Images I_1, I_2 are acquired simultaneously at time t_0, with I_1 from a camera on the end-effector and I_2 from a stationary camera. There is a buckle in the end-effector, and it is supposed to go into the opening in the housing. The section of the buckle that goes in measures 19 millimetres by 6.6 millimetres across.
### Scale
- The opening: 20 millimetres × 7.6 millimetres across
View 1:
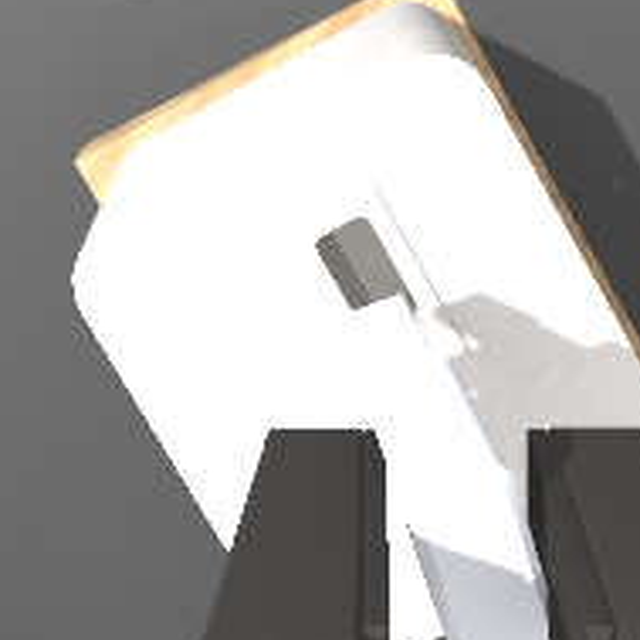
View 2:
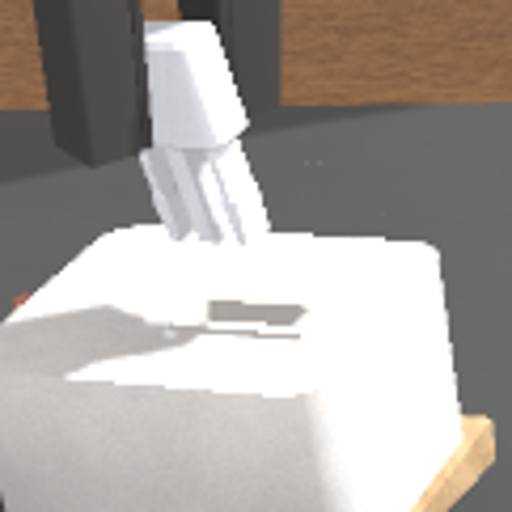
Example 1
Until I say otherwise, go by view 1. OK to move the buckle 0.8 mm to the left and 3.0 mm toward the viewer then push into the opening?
Not yet. Swing the buckle's rear end 7 degrees to the left and 5 degrees toward the viewer, pivoting on its tip. Turn it 12 degrees anticlockwise, as seen from its rear end. Then make that move, and guide it straight in.

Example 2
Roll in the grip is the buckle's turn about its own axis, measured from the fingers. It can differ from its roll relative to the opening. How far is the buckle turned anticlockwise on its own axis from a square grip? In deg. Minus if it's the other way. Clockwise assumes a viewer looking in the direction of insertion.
17

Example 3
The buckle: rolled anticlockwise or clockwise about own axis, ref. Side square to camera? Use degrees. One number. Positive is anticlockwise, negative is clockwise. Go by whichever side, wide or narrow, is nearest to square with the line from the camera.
-5
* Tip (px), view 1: (396, 368)
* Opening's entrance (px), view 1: (377, 294)
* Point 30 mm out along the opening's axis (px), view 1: (396, 415)
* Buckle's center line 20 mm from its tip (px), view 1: (440, 473)
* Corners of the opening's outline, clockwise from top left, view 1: (311, 241), (364, 211), (441, 346), (389, 376)
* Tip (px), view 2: (220, 235)
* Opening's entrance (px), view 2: (249, 312)
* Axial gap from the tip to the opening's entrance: 14.2 mm
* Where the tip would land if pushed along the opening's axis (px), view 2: (234, 310)
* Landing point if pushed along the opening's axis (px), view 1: (387, 315)

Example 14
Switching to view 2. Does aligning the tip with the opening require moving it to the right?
Yes

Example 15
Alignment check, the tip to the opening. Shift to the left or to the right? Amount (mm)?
2.5 mm right
